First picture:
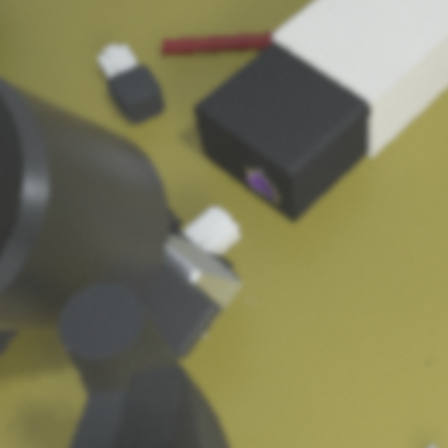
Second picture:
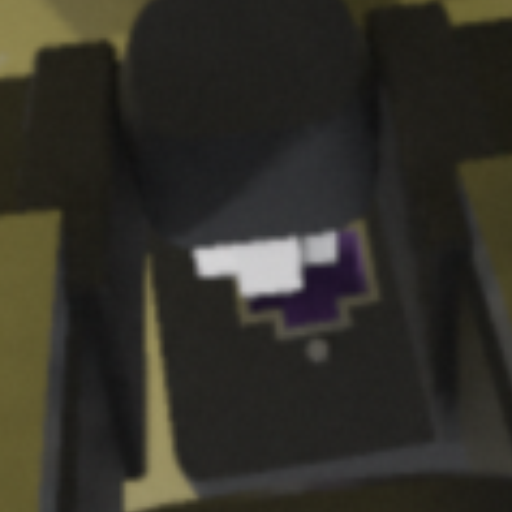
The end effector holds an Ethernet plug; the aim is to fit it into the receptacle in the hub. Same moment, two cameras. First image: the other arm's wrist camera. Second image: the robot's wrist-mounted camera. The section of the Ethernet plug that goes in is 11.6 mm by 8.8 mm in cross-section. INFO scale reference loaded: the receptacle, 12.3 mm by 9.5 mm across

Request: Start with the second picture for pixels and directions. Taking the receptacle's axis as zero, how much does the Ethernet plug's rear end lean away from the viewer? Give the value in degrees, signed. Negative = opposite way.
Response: 0

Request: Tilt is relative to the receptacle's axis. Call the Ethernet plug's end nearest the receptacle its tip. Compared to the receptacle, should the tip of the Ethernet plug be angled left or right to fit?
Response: Right.

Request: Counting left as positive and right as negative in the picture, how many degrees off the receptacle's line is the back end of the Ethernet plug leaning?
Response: -2°

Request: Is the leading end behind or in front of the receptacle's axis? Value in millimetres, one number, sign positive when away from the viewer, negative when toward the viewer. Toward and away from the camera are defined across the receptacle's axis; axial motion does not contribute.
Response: -3

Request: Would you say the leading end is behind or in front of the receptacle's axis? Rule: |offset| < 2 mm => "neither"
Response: In front

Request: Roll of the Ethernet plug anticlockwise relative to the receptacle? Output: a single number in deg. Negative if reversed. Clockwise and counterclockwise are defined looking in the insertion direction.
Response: -2

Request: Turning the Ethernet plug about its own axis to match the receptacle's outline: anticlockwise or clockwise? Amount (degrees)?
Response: Anticlockwise, 2°

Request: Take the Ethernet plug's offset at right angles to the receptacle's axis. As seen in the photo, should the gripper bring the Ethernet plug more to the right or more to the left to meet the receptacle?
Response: It should bring it more to the right.

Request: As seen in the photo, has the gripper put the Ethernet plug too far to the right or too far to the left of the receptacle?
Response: It has put it too far to the left.

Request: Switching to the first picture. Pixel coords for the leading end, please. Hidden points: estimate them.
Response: (226,221)

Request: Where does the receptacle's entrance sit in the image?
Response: (262,186)

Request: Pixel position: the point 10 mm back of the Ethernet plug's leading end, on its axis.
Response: (205,240)

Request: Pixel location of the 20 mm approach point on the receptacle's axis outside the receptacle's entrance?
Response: (222,222)

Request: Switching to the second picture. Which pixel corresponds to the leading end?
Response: (264,234)

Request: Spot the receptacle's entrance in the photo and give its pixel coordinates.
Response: (303,271)

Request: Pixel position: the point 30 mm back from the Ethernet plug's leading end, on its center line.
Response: (244,69)

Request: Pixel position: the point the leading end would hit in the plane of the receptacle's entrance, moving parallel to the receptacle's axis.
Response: (279,308)

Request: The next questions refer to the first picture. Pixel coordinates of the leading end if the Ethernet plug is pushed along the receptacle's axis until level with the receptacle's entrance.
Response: (267,185)

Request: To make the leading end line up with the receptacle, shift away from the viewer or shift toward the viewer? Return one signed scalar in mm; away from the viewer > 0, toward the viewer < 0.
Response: 5

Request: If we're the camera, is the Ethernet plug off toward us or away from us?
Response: toward us
